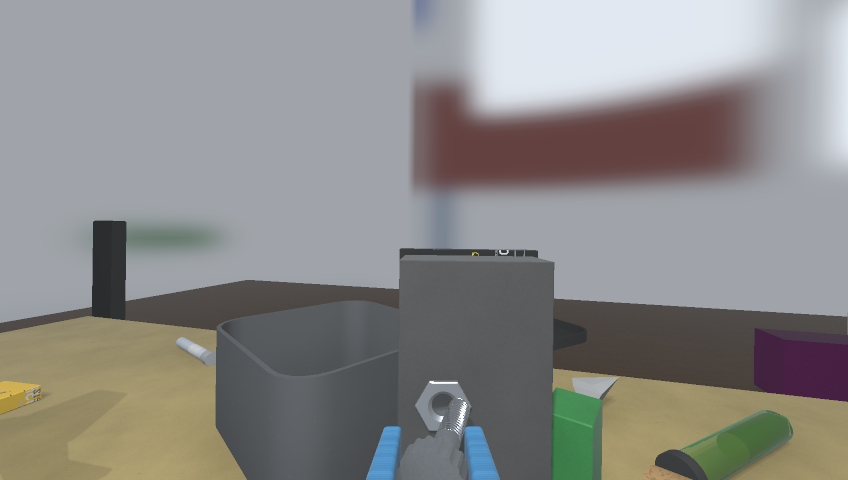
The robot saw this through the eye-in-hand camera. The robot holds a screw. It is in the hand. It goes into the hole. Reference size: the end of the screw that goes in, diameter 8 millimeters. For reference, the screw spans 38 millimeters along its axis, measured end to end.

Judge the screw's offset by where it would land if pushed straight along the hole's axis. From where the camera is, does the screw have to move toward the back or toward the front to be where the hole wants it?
back
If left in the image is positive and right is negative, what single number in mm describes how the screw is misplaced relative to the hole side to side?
-5.8 mm
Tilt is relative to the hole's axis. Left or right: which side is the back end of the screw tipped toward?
Left
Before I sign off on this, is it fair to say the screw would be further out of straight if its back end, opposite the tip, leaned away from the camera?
No
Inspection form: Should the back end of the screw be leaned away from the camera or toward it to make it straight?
The back end should be leaned 2.0° away from the camera.
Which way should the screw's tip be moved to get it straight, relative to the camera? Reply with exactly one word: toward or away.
toward
